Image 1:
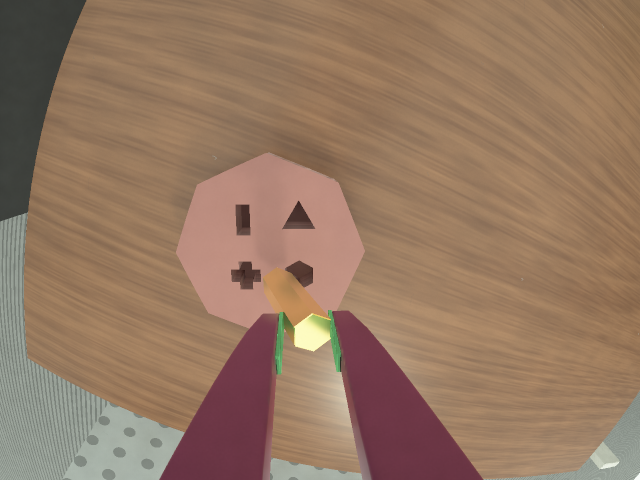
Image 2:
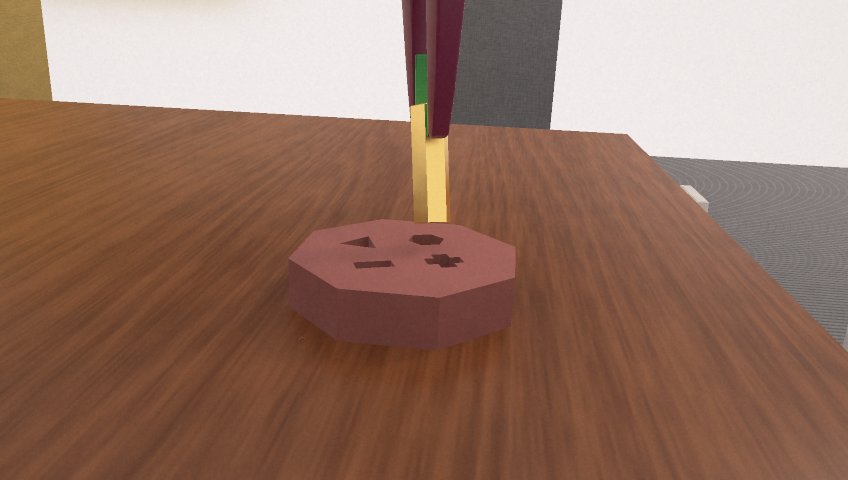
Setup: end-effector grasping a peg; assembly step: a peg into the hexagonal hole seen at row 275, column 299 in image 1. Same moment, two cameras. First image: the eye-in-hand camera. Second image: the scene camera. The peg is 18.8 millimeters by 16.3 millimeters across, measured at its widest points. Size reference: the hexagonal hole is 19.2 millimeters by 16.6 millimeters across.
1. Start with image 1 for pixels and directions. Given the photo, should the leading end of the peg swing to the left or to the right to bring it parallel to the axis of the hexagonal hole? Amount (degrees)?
18 degrees right
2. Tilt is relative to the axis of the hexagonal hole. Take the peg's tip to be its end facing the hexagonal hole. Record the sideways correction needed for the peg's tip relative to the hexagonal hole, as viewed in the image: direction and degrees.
Right, 18°
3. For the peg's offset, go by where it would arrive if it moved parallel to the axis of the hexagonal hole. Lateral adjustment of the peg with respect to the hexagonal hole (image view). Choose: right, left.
Right
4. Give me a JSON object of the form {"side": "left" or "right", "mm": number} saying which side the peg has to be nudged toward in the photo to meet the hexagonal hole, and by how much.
{"side": "right", "mm": 12.2}
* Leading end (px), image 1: (277, 282)
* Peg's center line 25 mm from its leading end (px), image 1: (290, 301)
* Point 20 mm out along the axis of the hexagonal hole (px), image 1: (299, 288)
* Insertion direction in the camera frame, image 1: [-0.06, -0.26, 0.96]
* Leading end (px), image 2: (432, 223)
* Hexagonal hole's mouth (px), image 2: (426, 239)
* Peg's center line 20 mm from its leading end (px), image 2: (431, 182)
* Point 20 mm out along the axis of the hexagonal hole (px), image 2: (427, 202)
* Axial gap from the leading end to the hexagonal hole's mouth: 0.0127 m
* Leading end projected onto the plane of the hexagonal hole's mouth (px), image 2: (431, 247)
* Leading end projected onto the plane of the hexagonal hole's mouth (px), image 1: (278, 274)
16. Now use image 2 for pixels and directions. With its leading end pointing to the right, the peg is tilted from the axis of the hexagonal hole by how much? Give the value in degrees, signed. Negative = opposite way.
4
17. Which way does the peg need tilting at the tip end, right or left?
Left
